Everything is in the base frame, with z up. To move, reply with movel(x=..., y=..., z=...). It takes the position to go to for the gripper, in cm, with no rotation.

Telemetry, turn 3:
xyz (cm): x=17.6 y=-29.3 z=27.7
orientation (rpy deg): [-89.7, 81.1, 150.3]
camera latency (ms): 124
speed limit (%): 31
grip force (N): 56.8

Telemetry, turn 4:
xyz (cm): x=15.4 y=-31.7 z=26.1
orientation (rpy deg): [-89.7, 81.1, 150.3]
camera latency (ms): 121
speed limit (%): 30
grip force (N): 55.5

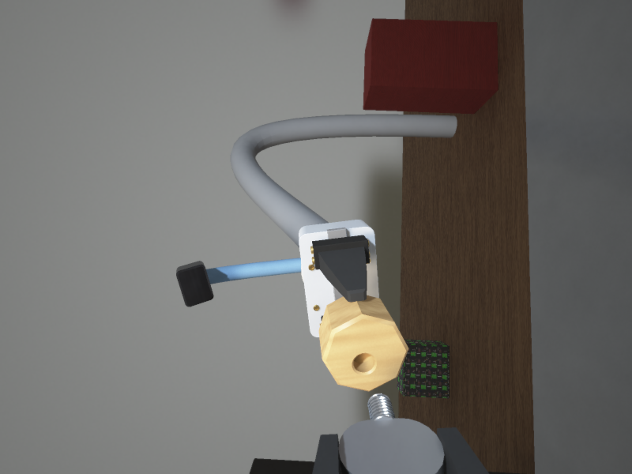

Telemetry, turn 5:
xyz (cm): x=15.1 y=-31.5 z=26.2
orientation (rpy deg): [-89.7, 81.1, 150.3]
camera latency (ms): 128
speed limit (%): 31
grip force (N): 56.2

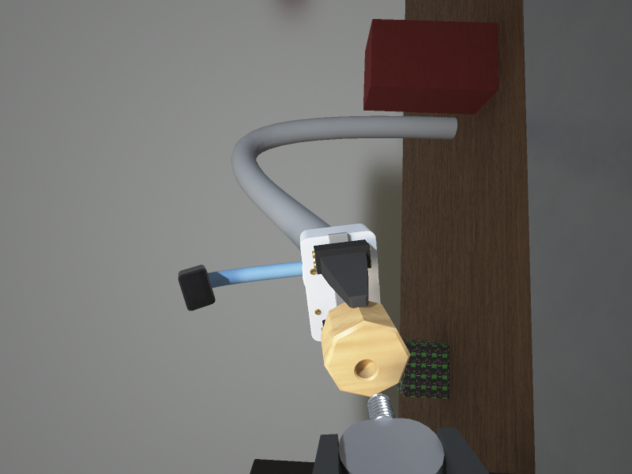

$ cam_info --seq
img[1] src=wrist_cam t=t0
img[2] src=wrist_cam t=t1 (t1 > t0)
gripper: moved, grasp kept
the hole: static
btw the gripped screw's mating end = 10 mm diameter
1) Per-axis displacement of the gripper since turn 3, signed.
x=-2.5 y=-2.2 z=-1.5
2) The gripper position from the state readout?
x=15.1 y=-31.5 z=26.2
